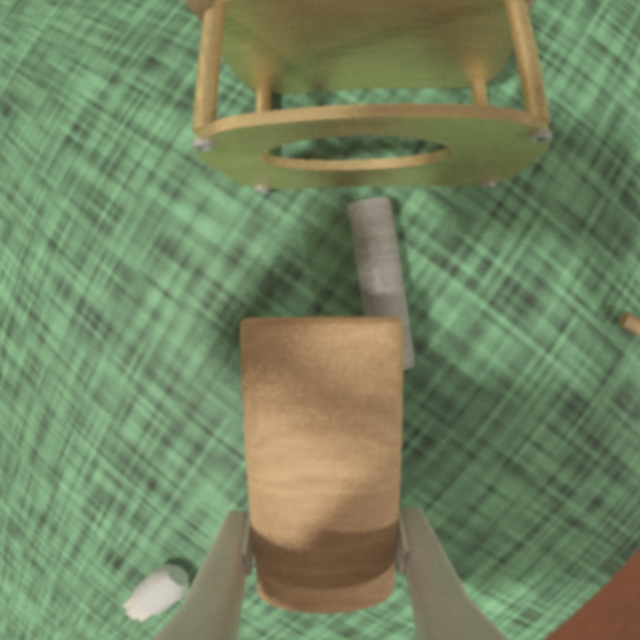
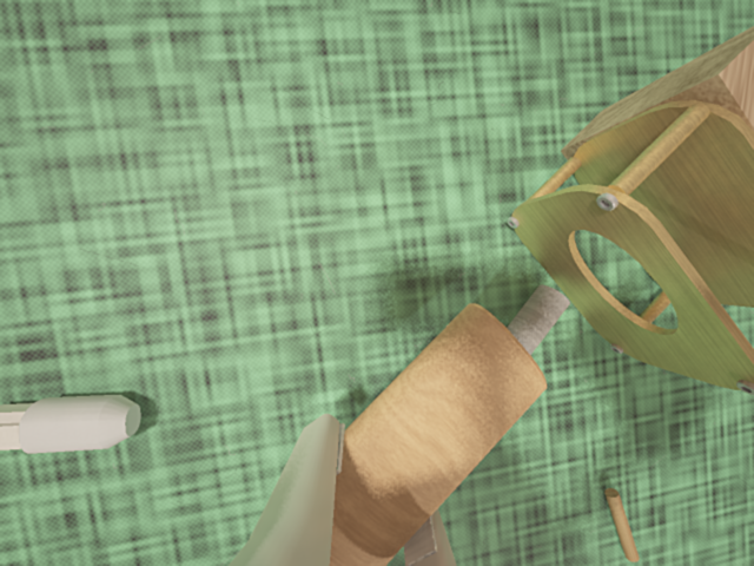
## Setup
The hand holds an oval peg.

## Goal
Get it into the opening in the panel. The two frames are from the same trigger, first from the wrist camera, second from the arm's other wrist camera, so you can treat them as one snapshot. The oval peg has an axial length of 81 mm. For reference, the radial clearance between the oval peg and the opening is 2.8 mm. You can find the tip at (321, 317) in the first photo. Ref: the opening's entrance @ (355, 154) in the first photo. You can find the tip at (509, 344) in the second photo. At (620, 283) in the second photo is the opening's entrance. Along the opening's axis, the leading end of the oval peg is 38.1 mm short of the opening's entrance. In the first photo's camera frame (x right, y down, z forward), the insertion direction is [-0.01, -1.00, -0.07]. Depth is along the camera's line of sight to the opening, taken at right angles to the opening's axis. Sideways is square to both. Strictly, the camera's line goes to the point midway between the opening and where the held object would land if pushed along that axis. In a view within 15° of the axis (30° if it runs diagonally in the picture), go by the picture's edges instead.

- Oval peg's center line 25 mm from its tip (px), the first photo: (322, 418)
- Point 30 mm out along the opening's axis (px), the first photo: (358, 283)
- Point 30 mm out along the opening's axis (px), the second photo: (554, 350)
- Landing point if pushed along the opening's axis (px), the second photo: (592, 262)
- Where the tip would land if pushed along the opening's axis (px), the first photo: (319, 161)
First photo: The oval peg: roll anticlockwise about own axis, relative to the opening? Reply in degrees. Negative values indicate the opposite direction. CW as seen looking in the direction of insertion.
-8
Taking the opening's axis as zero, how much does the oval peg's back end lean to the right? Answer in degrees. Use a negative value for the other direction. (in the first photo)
0
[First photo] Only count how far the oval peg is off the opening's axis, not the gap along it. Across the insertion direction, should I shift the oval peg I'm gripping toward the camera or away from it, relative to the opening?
I should shift it toward the camera.
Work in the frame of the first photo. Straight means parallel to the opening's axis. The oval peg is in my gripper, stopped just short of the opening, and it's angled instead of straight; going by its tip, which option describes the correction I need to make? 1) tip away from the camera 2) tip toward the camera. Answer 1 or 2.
2
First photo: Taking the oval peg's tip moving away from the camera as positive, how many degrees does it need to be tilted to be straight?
-3°
